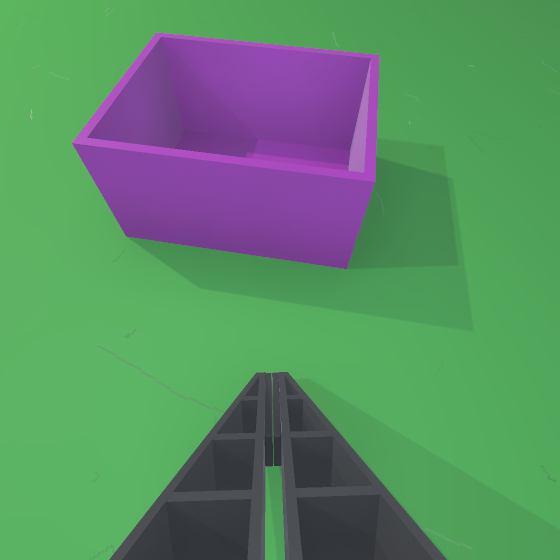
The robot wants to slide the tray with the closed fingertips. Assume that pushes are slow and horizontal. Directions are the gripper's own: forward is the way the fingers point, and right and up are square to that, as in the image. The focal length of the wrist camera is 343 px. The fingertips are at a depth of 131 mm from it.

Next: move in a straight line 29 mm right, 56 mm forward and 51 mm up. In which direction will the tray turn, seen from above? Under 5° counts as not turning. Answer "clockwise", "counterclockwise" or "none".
counterclockwise
